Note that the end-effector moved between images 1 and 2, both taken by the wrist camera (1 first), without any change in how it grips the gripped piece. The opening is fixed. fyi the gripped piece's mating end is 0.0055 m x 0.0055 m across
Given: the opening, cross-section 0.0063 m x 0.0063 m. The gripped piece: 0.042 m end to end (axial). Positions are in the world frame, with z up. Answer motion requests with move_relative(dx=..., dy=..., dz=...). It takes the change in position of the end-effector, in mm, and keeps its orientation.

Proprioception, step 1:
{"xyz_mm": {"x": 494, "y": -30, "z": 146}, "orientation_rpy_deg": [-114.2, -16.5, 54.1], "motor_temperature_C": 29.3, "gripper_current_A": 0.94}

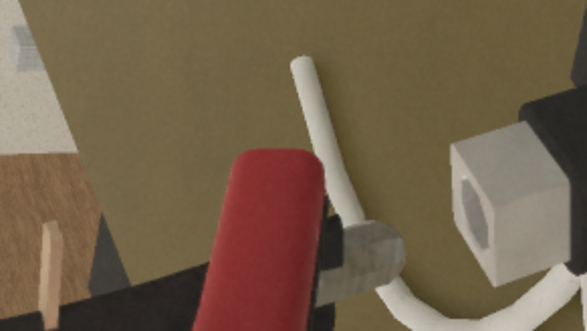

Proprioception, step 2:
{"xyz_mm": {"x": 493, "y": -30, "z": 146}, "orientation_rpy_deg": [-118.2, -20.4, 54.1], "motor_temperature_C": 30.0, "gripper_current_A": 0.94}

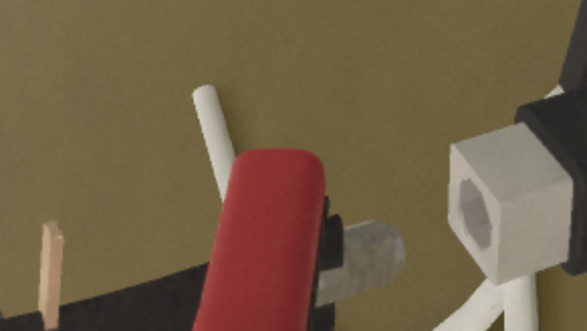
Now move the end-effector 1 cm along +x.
move_relative(dx=10, dy=0, dz=0)
